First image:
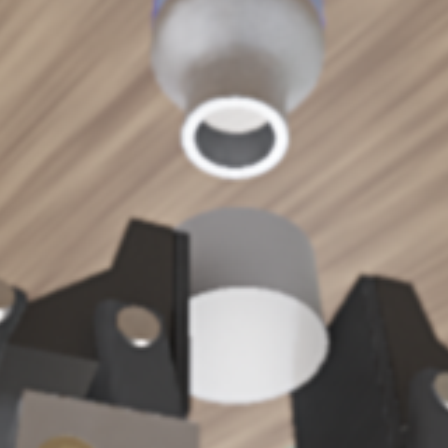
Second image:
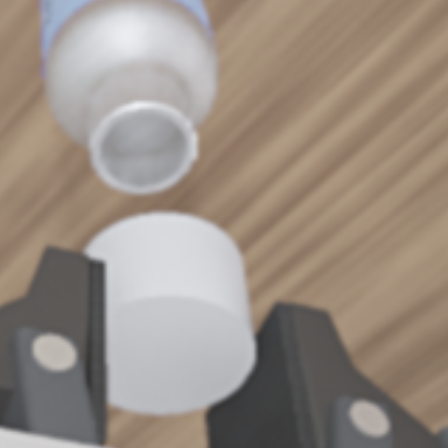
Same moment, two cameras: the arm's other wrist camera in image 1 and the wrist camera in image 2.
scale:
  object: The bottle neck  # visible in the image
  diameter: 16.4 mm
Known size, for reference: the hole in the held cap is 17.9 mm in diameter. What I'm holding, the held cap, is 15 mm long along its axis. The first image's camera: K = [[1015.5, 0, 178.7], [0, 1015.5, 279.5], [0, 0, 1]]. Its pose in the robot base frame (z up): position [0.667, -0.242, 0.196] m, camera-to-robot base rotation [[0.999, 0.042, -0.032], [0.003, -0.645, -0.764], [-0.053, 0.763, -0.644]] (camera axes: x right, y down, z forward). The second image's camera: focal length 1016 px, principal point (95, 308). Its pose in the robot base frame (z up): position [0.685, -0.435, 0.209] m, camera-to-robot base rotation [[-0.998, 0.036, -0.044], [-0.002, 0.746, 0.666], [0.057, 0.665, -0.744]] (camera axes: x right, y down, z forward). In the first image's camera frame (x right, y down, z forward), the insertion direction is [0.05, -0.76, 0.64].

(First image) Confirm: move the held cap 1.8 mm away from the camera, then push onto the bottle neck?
Not yet. Swing the held cap's back end 3.2° left and 3.9° away from the camera, pivoting on its leading end. Then make that move, and slide it straight on.
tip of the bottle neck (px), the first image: (234, 139)
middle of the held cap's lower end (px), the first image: (234, 265)
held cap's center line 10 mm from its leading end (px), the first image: (237, 319)
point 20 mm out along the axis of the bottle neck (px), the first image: (232, 233)
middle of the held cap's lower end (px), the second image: (159, 275)
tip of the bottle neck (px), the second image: (143, 151)
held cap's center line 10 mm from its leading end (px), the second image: (163, 329)
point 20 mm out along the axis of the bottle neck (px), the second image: (157, 229)
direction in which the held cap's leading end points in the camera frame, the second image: [0.00, -0.72, 0.70]
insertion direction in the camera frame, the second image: [-0.06, -0.67, 0.74]
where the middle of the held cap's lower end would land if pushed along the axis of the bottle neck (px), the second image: (141, 160)
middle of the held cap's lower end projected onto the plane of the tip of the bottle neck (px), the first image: (237, 130)
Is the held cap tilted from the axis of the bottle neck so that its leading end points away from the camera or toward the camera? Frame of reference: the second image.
toward
